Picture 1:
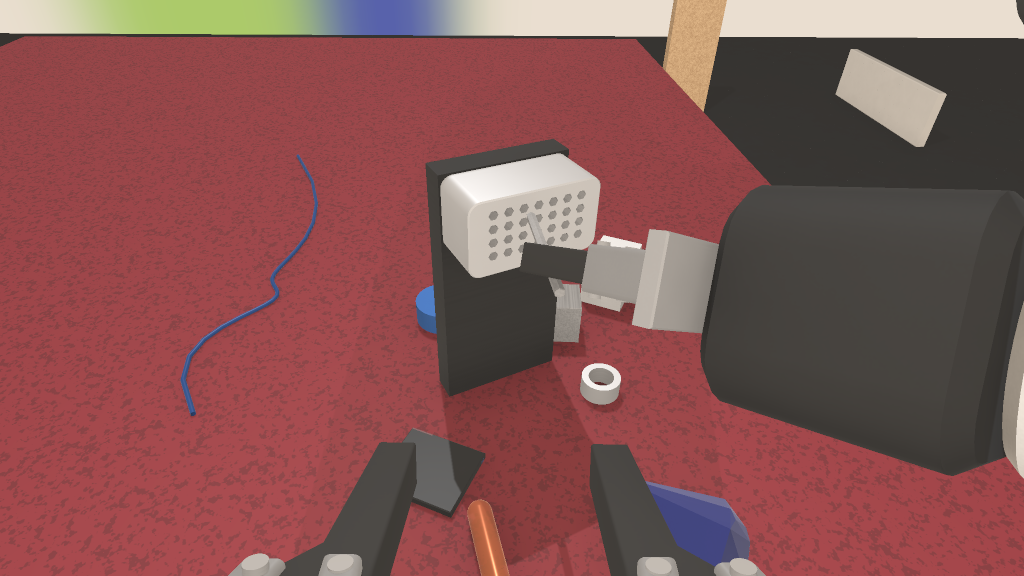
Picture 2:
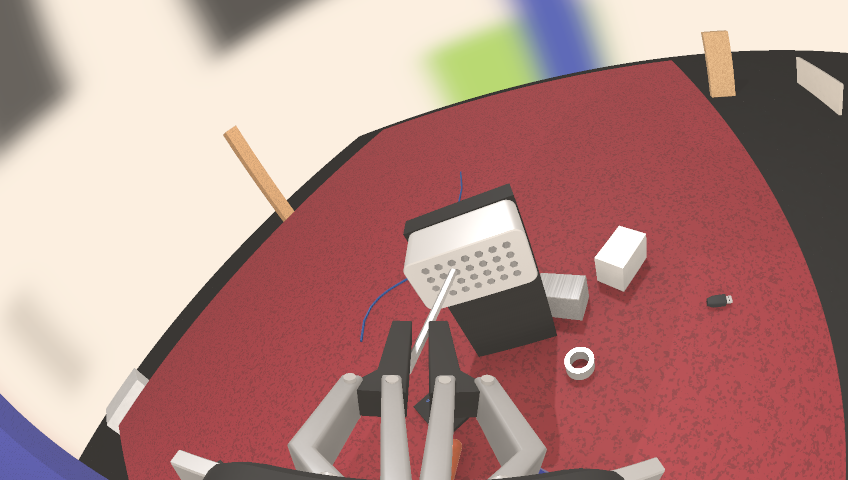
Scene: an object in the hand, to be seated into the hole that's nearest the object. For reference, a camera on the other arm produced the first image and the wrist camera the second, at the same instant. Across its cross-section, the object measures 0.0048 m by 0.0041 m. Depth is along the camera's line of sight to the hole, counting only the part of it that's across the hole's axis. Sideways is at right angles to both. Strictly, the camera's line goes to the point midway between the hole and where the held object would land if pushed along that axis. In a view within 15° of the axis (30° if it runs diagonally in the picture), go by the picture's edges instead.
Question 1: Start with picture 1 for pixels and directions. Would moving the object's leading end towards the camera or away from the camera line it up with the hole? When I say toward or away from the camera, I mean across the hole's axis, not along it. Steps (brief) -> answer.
Picture 1: tip at (530, 215), hole at (524, 208)
Picture 2: tip at (453, 270), hole at (451, 263)
Let g be the gap along the axis, d the offset away from picture 1's camera, and s the offset downward in picture 1
s ≈ 0.5 mm
In picture 1 it looks 4.9 mm out along the axis: 0.65 g + 0.76 d = 4.9
In picture 2 it looks 1.2 mm across the axis (right is positive): 0.91 d - 0.42 s = 1.2
Solving: g = 5.7 mm, d = 1.5 mm
=> Towards

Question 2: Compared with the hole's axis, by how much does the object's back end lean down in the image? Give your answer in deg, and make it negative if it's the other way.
13

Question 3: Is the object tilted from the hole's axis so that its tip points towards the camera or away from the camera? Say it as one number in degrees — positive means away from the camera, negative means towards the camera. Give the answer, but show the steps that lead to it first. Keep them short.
Tip at (530, 215)
50 mm back along its center line: (550, 268)
If it were straight, that would be at (586, 265)
The difference has a component of 20.0 px towards the camera
At about 1.57 px/mm, that's 20.0 / 1.57 = 12.7 mm
Its back end leans asin(12.7 / 50) = 15° that way, so its tip points away from the camera
=> 15
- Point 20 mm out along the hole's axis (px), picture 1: (544, 226)
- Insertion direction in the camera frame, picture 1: [-0.47, -0.53, 0.71]
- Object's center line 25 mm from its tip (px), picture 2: (438, 303)
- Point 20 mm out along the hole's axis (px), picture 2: (451, 286)
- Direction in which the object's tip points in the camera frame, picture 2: [0.37, -0.63, 0.68]
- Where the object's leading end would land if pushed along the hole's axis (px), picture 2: (453, 264)
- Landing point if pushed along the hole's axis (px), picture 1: (525, 210)
